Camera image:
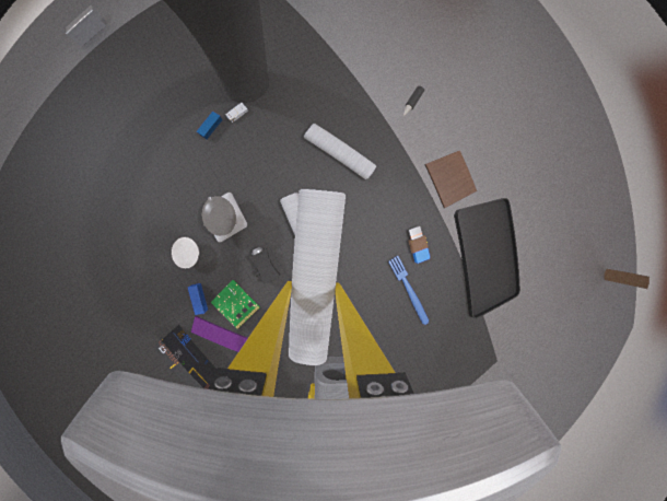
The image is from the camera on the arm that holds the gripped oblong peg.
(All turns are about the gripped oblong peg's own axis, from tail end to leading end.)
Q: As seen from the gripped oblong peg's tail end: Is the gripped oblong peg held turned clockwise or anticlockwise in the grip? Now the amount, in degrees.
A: Clockwise, 8.6°
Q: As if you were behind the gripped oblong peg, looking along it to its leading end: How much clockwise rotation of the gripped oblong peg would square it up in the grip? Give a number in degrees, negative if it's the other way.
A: -8.6
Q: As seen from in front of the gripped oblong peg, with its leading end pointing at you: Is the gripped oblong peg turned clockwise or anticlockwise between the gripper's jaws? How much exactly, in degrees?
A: Anticlockwise, 8.6°
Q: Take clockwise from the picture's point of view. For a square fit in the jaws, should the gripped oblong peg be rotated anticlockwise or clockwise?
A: Anticlockwise
